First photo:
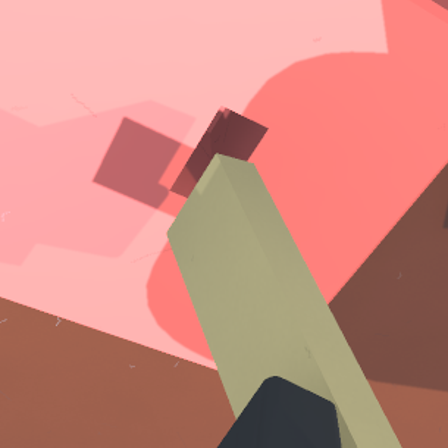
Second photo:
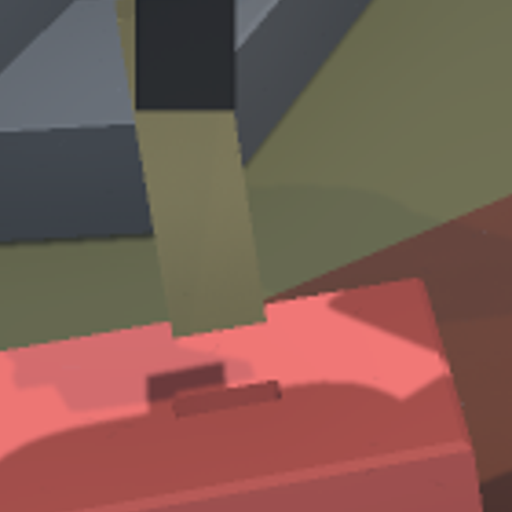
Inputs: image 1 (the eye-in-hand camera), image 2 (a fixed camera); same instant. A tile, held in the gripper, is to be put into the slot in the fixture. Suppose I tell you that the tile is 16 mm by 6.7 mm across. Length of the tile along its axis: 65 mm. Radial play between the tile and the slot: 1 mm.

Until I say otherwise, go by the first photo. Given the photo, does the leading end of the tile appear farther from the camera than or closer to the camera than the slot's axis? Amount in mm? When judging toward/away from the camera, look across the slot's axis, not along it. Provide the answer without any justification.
closer, 1.9 mm
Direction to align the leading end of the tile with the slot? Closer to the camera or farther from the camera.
farther
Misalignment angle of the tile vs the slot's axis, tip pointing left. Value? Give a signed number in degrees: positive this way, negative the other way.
15
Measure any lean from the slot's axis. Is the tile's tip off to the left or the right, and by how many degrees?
The left, 15°
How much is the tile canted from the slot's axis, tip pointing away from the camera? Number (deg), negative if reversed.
-9
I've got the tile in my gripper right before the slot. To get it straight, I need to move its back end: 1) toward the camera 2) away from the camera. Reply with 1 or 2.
1
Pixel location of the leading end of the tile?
[208, 198]
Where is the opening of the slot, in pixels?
[217, 160]
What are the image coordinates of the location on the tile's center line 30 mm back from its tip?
[278, 355]
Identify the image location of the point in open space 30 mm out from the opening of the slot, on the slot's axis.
[226, 279]
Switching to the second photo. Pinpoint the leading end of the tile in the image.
[218, 318]
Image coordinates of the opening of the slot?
[227, 398]
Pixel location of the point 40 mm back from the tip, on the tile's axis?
[186, 128]
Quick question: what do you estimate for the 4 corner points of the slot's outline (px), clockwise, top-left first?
[173, 398], [278, 379], [281, 399], [175, 418]
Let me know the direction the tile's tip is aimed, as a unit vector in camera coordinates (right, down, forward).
[0.08, 0.86, 0.50]
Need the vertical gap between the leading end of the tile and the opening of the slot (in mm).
13.4 mm
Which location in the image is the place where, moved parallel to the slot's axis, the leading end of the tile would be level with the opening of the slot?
[230, 392]
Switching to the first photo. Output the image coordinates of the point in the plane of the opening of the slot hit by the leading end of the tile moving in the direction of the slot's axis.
[206, 150]
